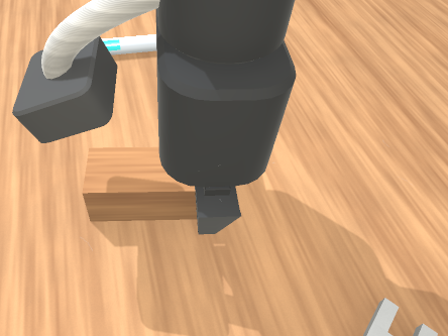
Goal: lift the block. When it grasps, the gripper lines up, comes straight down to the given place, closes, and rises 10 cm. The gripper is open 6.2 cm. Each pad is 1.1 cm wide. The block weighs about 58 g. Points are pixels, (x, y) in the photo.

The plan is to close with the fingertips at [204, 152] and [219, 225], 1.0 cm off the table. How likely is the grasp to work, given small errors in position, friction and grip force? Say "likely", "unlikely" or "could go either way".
could go either way
